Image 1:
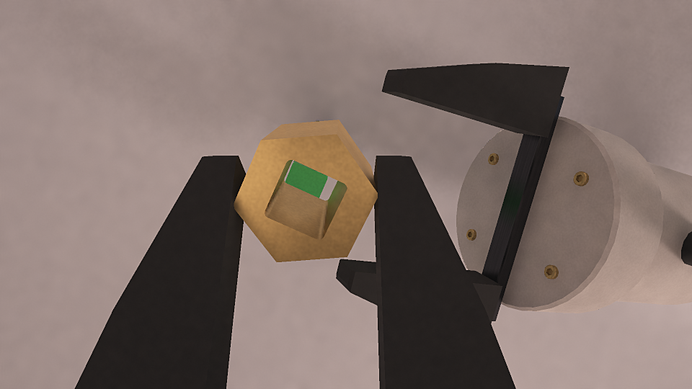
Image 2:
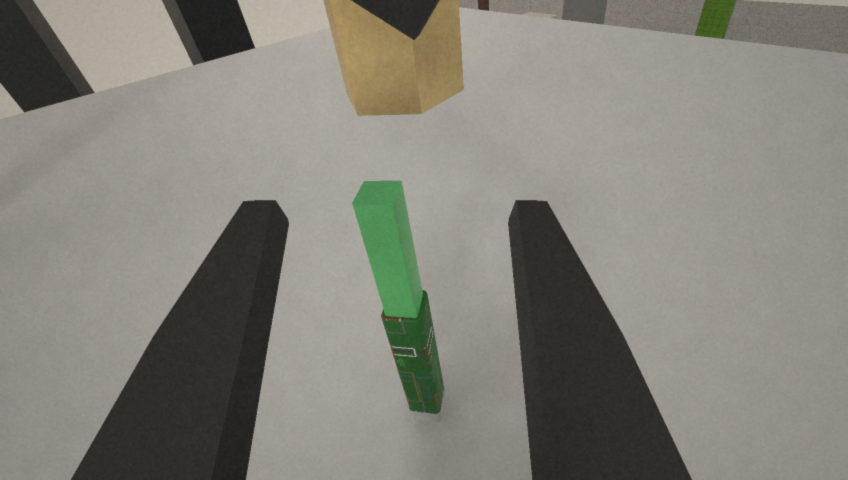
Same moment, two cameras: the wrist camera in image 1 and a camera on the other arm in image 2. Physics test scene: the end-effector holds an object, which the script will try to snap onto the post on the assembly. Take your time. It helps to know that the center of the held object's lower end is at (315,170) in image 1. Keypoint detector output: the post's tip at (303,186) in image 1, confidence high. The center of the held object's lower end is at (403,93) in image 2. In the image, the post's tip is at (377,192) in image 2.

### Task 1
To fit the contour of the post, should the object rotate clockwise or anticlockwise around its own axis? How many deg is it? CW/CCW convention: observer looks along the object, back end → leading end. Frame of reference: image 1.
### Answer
2° anticlockwise

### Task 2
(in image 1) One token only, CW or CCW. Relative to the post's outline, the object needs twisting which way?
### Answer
CCW

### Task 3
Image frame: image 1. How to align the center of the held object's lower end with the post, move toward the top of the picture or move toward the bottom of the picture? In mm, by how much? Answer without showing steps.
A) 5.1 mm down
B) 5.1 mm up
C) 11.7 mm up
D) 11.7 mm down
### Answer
D

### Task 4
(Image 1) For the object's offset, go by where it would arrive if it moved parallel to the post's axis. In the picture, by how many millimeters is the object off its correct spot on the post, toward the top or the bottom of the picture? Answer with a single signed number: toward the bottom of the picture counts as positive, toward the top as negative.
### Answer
-11.7 mm
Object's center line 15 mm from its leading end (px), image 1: (311,183)
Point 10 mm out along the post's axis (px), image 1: (300,193)
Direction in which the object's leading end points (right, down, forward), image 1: [0.00, -0.26, 0.97]
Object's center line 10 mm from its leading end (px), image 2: (396,49)
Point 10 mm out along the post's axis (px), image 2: (370,163)
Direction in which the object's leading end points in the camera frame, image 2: [0.11, 0.76, 0.64]
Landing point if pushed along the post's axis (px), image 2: (419,194)
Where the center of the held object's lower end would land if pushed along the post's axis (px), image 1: (321,151)
